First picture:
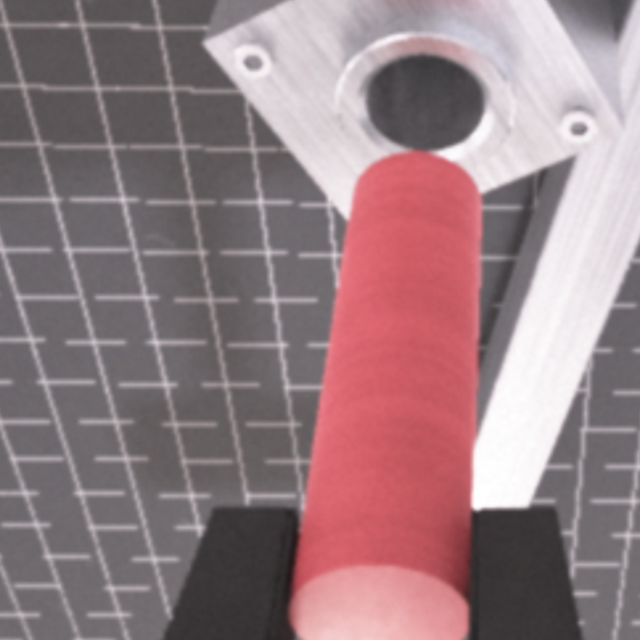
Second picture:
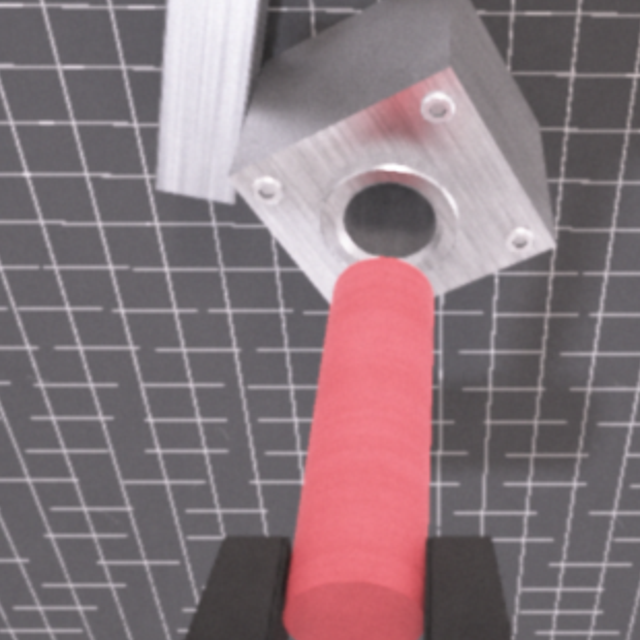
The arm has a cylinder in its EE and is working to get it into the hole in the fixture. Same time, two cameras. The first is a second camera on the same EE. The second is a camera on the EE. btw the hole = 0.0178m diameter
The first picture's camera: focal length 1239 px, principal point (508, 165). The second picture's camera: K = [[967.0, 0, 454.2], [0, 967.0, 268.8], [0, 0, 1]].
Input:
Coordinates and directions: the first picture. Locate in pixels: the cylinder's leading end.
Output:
(416, 201)

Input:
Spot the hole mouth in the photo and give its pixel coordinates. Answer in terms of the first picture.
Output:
(425, 109)

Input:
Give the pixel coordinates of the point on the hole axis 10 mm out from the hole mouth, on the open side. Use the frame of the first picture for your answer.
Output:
(420, 151)

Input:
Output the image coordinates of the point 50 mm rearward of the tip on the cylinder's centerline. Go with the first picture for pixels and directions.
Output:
(388, 517)

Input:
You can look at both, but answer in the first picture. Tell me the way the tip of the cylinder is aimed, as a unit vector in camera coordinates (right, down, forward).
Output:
[0.00, -0.62, 0.78]

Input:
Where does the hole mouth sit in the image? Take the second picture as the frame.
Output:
(389, 226)

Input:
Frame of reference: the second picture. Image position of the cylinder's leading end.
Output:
(383, 297)

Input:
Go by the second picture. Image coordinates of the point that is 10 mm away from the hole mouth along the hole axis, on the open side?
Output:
(387, 258)

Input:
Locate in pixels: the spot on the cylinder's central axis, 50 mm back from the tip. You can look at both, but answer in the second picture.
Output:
(361, 543)

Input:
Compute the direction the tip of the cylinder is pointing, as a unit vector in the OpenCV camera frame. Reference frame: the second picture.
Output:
[0.00, -0.62, 0.78]

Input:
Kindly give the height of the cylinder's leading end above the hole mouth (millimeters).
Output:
20.8 mm

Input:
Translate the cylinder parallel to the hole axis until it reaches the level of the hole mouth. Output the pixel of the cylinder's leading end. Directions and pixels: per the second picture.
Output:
(389, 225)

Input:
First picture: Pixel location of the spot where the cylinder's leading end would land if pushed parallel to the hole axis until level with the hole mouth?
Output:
(425, 110)
